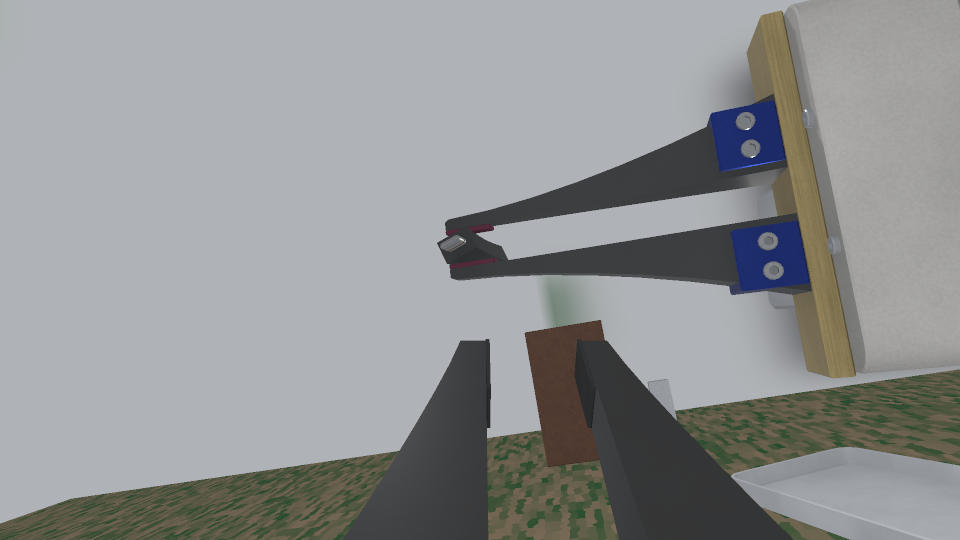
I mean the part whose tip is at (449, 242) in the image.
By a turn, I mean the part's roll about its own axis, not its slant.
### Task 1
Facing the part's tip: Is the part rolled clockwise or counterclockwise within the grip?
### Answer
Counterclockwise
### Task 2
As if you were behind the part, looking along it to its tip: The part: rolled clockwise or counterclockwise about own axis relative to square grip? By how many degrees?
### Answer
Clockwise, 20 deg
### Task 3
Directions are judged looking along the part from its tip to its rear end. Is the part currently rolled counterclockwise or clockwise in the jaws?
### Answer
Counterclockwise
